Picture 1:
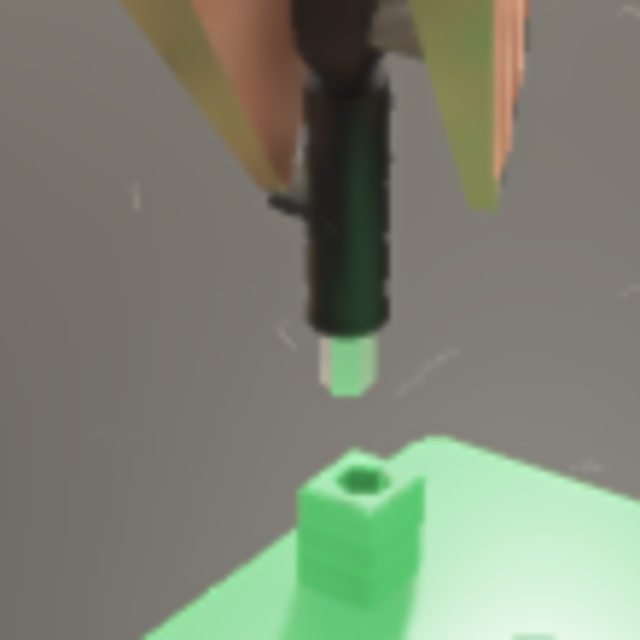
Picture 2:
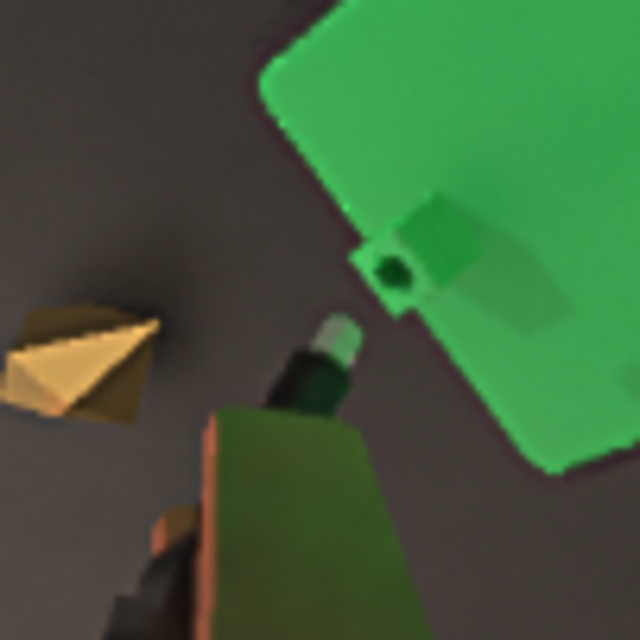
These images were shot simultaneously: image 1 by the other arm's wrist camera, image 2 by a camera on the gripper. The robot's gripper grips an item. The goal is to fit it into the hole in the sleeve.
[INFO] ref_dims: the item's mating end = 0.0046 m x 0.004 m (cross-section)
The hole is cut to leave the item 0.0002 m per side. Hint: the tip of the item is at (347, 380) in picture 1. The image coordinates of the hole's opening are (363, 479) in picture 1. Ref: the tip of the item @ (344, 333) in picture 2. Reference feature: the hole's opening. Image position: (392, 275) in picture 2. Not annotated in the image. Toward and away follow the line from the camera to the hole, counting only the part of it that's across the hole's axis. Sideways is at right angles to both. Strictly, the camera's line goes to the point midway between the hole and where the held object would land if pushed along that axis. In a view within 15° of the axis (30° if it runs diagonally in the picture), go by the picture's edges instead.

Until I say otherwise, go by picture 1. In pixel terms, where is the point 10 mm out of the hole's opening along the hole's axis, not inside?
(368, 375)

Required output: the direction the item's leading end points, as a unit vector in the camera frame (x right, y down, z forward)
[0.10, 0.71, 0.70]

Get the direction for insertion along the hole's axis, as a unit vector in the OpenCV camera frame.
[0.03, 0.84, 0.55]

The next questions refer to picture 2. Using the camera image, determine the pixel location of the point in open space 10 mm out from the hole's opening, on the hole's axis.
(342, 319)

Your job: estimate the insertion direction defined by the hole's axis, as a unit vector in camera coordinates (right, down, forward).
[0.66, -0.48, 0.58]

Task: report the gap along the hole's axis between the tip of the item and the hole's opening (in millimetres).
10 mm

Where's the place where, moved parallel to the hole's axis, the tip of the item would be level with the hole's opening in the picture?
(392, 289)

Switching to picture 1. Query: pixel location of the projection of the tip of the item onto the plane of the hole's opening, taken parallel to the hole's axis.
(342, 481)

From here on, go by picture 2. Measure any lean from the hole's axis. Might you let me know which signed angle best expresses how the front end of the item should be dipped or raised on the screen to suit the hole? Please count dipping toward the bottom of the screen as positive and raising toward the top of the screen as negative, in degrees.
+12°

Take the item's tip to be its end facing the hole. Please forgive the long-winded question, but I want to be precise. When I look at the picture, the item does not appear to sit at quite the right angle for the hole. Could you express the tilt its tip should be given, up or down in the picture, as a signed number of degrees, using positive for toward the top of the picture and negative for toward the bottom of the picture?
-12°

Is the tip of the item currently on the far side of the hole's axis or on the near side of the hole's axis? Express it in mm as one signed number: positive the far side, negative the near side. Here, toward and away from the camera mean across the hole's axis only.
1

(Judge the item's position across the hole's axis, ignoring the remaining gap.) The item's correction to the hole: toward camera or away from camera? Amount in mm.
Toward camera, 1 mm.

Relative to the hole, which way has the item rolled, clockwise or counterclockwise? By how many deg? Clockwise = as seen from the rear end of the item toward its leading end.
Unclear from this view: somewhere between 12 degrees clockwise and 22 degrees counterclockwise. I'd look again from closer, or from another side.

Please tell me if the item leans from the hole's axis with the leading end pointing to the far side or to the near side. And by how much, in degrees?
far side, 3 degrees

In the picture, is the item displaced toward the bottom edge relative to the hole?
Yes

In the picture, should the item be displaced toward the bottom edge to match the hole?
No
